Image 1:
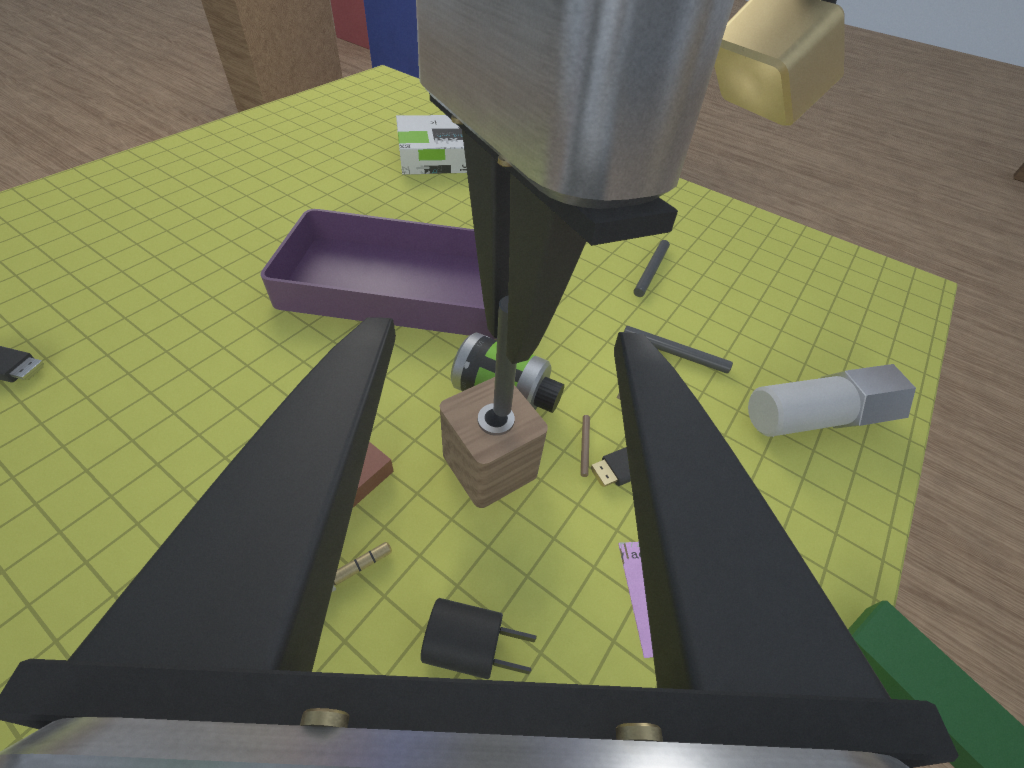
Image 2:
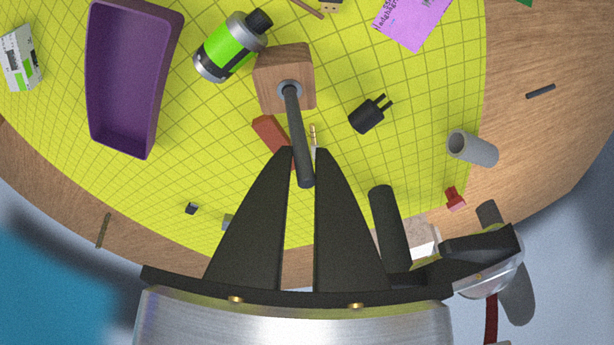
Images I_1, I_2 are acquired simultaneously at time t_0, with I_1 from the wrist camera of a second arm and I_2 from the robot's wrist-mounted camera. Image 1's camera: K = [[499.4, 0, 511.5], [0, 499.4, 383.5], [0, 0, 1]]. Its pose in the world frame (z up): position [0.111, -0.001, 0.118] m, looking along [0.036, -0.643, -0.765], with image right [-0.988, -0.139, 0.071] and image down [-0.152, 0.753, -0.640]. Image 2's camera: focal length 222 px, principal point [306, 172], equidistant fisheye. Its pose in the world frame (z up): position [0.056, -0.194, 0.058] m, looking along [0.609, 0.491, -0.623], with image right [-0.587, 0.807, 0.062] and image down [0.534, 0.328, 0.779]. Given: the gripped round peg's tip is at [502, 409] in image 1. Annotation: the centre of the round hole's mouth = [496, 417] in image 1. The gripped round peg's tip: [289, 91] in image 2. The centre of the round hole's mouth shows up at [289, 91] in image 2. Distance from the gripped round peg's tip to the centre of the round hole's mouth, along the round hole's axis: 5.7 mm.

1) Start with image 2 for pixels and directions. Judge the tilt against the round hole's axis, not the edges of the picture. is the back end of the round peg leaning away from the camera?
yes
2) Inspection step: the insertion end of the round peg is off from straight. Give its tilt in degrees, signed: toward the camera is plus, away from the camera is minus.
3°
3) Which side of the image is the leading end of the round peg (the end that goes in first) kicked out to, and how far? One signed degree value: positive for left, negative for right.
6°
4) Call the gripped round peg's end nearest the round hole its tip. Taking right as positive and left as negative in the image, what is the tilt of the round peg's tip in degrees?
-6°
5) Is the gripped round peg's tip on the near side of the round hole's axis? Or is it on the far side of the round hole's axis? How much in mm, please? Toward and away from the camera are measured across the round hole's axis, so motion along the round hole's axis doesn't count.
2.9 mm to the near side
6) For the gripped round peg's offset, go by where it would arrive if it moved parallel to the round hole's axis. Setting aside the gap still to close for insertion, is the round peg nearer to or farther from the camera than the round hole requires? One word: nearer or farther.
nearer
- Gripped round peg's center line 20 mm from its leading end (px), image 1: [504, 387]
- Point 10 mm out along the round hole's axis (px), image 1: [497, 405]
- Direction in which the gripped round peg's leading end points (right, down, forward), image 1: [-0.06, 0.55, 0.84]
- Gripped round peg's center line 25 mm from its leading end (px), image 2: [293, 113]
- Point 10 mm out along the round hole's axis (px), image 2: [289, 98]
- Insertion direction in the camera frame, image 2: [-0.06, -0.78, 0.62]
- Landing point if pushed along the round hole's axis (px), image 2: [289, 87]
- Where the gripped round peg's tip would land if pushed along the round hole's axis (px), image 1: [501, 416]
